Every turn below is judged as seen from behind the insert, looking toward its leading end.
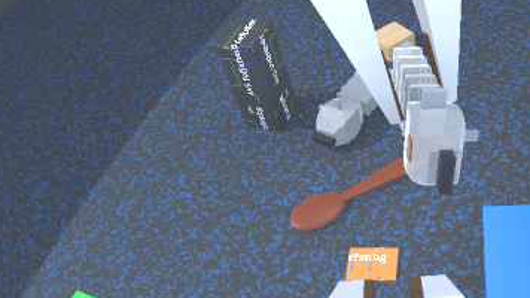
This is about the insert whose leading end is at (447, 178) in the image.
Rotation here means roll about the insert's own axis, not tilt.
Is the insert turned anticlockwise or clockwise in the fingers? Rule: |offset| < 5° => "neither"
anticlockwise
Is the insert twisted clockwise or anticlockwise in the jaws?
anticlockwise
